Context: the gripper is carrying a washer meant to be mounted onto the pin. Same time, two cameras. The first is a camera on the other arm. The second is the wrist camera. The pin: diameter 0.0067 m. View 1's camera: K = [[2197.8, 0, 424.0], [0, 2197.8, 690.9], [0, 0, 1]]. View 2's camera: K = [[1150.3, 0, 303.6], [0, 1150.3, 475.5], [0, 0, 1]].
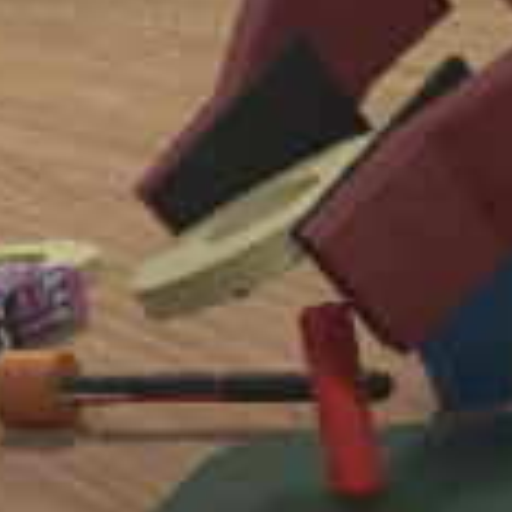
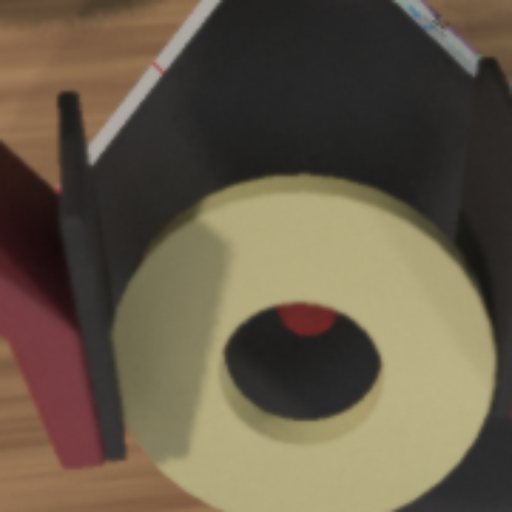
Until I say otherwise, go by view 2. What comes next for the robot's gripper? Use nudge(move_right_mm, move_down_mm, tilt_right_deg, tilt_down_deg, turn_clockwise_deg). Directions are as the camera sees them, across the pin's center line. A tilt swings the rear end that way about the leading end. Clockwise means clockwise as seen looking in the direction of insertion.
nudge(1.3, -3.3, 7, -17, 0)
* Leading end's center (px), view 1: x=280, y=241
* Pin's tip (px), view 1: x=323, y=307
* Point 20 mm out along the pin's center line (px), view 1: x=291, y=143
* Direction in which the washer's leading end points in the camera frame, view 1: [0.47, 0.80, 0.36]
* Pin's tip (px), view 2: x=309, y=305
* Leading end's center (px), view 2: x=303, y=353
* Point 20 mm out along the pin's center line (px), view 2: x=326, y=344
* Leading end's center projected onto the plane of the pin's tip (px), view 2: x=297, y=336
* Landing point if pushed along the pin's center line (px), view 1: x=294, y=313
